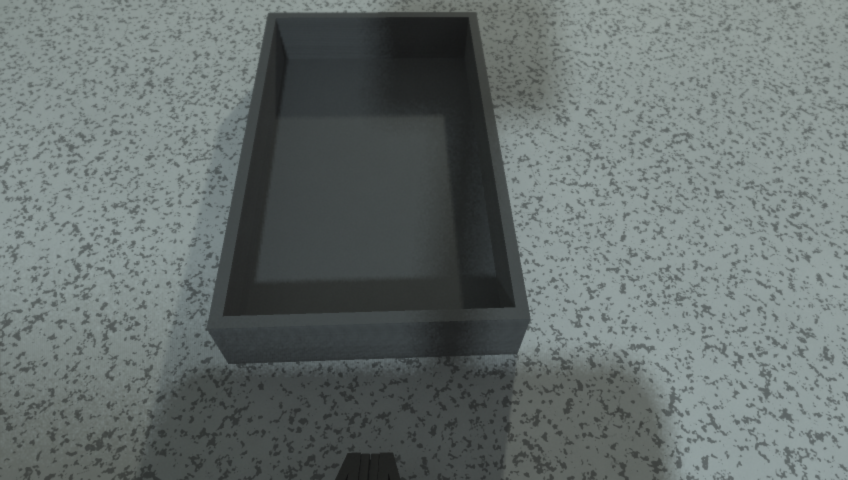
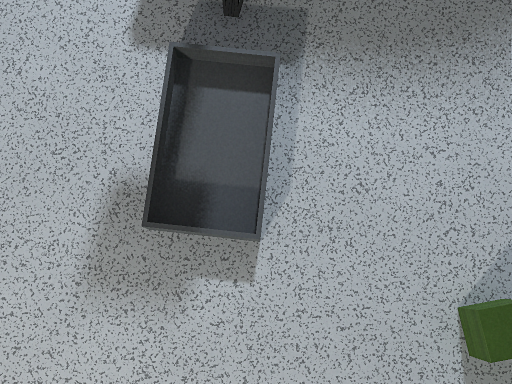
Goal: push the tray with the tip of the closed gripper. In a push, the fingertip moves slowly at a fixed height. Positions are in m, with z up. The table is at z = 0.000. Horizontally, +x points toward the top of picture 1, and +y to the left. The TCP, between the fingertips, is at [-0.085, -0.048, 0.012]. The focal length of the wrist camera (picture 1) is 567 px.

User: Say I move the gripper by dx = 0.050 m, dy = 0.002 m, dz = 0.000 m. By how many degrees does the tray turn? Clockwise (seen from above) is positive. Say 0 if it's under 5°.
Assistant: 0

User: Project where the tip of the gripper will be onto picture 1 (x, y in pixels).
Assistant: [372, 304]
